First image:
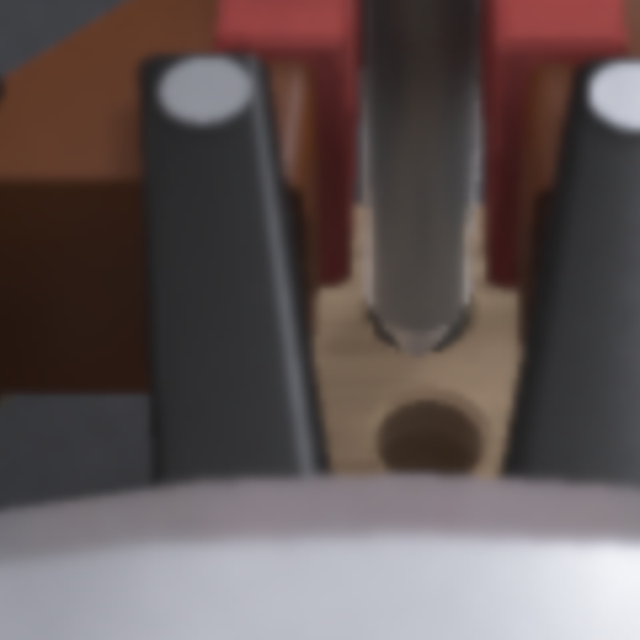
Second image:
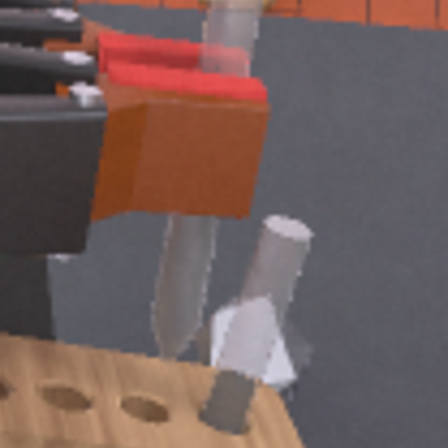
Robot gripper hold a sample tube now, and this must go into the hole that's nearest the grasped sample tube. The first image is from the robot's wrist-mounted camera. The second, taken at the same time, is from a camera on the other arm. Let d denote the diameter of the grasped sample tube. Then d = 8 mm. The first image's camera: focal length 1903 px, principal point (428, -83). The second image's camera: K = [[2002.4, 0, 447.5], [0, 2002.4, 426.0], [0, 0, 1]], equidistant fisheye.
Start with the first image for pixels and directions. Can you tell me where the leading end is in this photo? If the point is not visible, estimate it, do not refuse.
(417, 347)
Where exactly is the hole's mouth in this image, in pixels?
(430, 436)
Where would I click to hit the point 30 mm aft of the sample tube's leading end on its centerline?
(420, 78)
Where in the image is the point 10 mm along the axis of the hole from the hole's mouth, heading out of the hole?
(437, 349)
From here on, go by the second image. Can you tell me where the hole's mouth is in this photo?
(145, 406)
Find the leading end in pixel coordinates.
(168, 362)
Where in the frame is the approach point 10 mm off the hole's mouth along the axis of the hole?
(162, 355)
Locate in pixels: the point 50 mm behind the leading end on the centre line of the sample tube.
(221, 76)
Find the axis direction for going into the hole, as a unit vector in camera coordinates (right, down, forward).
[-0.33, 0.84, 0.43]
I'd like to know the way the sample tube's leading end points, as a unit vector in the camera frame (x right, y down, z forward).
[-0.22, 0.87, 0.43]
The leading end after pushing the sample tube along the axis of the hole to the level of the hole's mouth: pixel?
(154, 403)
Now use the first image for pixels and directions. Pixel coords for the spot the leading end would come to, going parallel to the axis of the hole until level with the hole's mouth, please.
(411, 418)
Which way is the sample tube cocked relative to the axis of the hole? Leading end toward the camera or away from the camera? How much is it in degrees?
away, 7 degrees
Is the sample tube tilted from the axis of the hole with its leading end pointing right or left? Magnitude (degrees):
right, 2 degrees
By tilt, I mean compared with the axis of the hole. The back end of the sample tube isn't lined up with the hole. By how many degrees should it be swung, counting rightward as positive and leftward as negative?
+2°
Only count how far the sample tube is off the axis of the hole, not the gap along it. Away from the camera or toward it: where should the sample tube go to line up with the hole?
Toward it
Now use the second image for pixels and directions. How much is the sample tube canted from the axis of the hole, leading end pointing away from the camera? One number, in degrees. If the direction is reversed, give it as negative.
-1
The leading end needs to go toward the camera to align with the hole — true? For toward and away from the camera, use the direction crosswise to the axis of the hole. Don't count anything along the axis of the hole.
yes
